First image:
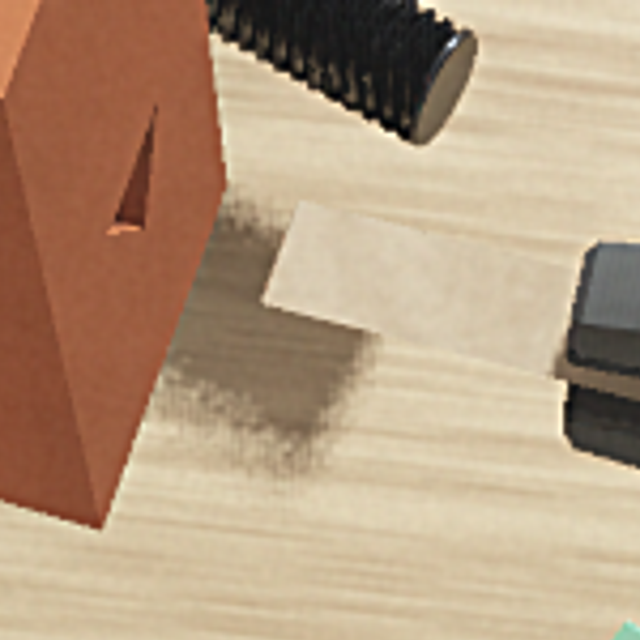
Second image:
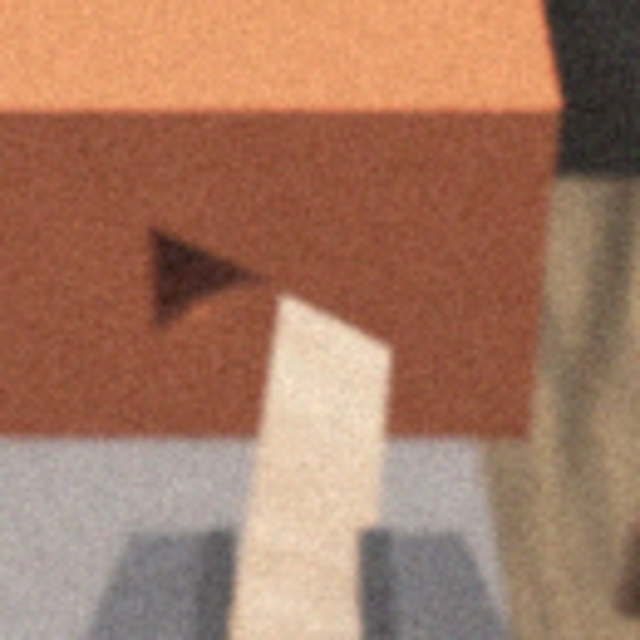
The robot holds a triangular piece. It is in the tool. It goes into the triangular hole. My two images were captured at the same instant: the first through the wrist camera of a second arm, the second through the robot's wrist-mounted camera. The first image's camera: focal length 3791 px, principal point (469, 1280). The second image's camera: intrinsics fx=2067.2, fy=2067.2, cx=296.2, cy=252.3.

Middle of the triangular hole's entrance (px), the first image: (137, 187)
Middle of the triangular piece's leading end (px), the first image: (282, 267)
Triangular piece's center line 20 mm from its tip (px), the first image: (553, 336)
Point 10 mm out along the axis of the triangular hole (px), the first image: (277, 228)
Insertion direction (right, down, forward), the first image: [-0.95, -0.30, 0.06]
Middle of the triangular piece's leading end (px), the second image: (318, 343)
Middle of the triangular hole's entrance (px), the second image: (191, 282)
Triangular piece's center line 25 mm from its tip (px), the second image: (285, 607)
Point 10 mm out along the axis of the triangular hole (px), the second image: (185, 368)
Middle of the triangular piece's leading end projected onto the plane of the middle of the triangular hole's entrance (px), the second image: (317, 263)
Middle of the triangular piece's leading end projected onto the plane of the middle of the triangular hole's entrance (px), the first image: (155, 230)

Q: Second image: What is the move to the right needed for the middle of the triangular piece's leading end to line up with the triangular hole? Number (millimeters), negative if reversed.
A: -9

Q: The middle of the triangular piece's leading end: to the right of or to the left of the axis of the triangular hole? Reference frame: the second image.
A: Right

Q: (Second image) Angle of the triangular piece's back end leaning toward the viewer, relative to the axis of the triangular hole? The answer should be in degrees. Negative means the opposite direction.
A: -0.3

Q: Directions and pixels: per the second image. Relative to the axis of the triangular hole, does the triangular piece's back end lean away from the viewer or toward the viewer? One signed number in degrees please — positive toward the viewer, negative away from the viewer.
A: -0.3

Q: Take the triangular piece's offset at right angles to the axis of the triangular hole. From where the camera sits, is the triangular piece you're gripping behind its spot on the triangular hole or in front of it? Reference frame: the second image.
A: In front

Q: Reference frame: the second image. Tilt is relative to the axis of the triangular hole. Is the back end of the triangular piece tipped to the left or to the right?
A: left

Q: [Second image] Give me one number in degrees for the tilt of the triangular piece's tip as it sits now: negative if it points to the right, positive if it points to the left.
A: -4.9°

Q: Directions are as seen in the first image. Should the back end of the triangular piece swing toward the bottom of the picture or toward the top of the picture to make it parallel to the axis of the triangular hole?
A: Down

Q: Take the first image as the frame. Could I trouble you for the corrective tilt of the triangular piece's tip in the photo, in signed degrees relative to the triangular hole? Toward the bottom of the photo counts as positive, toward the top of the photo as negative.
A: -2.0°
